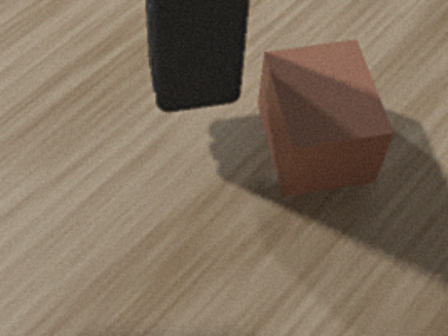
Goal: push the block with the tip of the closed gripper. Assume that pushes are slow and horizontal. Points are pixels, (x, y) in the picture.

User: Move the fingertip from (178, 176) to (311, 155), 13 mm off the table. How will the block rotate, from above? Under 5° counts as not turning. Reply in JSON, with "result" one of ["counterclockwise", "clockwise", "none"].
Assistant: {"result": "counterclockwise"}
